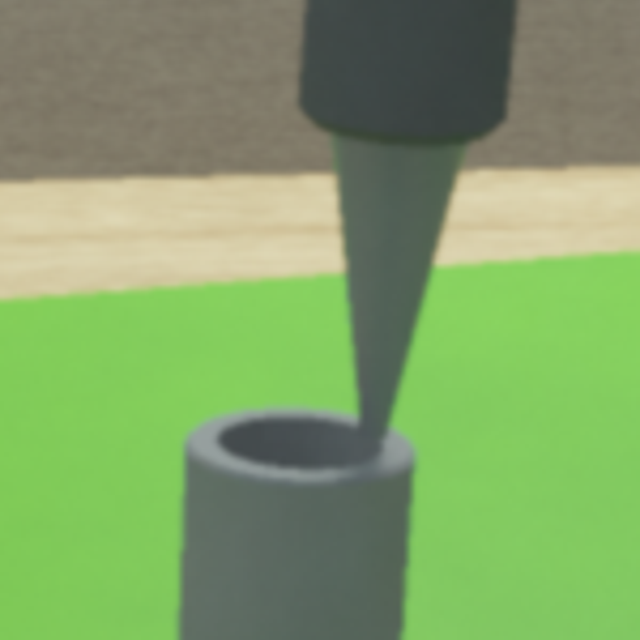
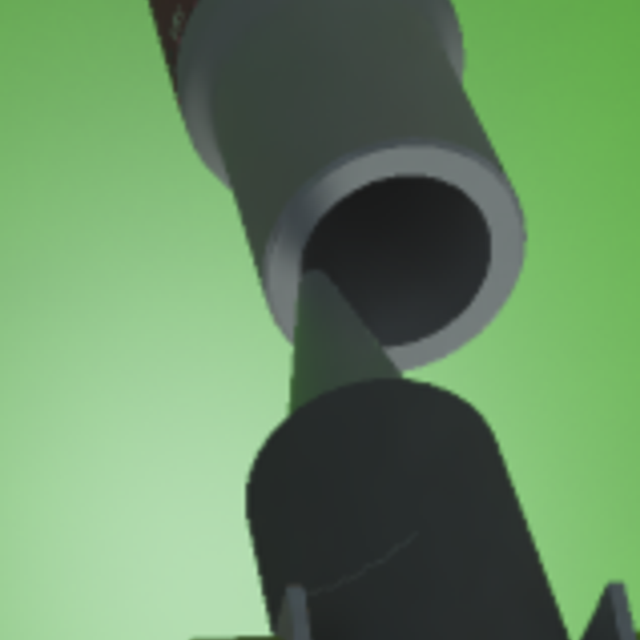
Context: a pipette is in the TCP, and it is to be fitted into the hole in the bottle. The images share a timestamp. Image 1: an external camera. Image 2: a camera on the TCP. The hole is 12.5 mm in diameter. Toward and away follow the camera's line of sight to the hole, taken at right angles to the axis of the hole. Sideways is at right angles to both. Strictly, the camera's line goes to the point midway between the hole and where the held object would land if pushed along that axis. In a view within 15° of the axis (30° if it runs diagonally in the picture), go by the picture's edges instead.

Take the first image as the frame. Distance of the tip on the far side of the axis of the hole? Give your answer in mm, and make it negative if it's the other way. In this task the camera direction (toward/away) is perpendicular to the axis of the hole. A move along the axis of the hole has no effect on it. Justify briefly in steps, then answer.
The first image: tip at [373, 436], hole at [300, 442]
The second image: tip at [313, 284], hole at [395, 263]
Let g be the gap along the axis, d the offset away from the first image's camera, and s the offset to the right in the first image
s ≈ 5.3 mm
In the first image it looks 0.7 mm out along the axis: 0.95 g + 0.32 d = 0.7
In the second image it looks -0.9 mm out along the axis: 0.51 g + 0.86 d - 0.08 s = -0.9
Solving: g = 1.2 mm, d = -1.2 mm
Answer: -1.2

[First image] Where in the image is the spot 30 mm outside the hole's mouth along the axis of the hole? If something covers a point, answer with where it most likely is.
[321, 38]

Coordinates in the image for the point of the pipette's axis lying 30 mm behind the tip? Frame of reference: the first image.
[408, 28]

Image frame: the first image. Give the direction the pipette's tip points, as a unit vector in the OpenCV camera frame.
[-0.04, 0.93, 0.37]

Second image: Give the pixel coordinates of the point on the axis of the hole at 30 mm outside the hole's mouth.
[497, 521]

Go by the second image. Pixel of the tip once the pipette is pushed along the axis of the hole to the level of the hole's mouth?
[310, 275]

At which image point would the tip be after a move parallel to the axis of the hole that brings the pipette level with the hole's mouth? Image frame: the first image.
[372, 451]
